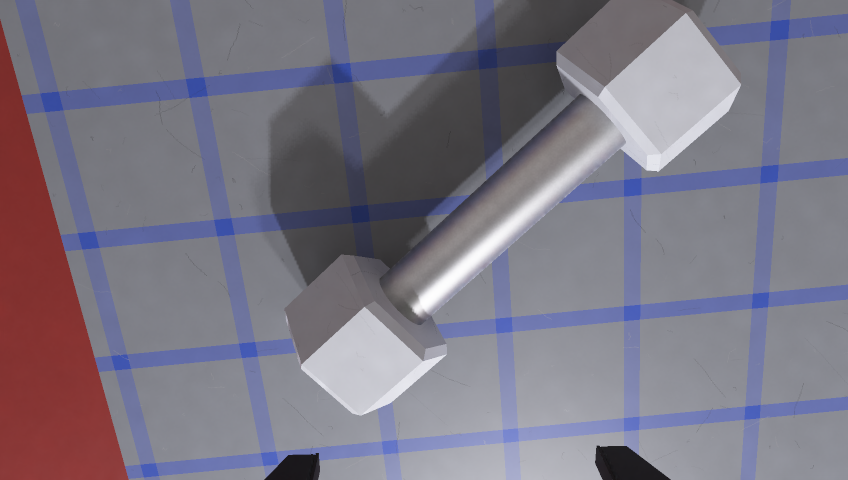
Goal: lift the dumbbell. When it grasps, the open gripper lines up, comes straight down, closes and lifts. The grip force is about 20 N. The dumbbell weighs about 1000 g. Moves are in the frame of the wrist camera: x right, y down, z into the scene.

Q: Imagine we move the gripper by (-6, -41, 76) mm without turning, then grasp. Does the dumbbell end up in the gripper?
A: No
